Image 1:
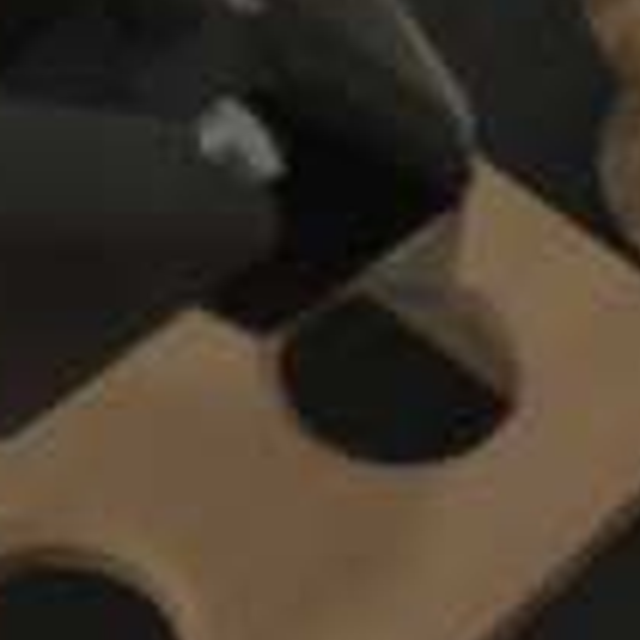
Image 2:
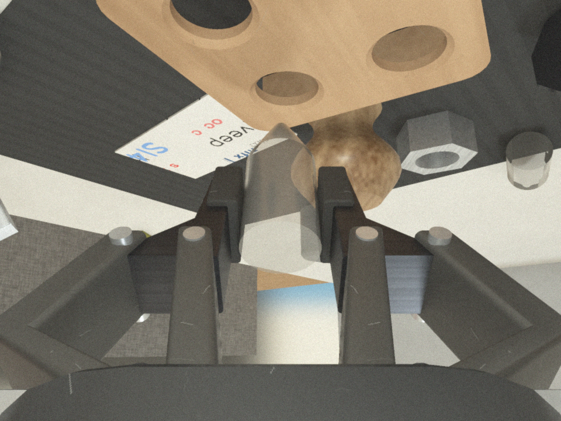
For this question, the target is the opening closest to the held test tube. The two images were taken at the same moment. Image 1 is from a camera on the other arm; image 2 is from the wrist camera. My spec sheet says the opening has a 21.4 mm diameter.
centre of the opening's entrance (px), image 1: (401, 350)
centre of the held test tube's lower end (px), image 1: (428, 274)
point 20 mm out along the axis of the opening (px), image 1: (418, 203)
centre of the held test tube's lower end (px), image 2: (281, 129)
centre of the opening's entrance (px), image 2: (286, 93)
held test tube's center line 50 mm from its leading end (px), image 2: (280, 247)
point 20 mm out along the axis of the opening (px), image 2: (287, 147)
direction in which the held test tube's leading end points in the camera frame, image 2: [0.01, -0.72, 0.70]
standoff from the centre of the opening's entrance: 13.0 mm
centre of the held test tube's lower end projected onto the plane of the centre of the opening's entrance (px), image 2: (280, 94)
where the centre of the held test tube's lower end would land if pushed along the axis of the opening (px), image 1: (416, 367)

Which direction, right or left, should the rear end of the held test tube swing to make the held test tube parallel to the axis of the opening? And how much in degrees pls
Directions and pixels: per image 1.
right, 24°

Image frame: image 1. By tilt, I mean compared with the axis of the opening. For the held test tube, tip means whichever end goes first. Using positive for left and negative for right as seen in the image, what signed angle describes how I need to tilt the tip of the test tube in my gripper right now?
24°

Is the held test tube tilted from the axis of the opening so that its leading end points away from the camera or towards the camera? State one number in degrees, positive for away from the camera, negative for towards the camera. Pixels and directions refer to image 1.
12

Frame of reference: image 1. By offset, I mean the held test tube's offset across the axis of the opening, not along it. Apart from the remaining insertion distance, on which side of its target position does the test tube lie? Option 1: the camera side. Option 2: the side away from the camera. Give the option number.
1

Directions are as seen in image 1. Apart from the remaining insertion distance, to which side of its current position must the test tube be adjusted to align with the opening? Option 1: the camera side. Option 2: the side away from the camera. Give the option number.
2

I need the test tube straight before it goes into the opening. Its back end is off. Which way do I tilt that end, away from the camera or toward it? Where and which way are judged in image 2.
Away from the camera.
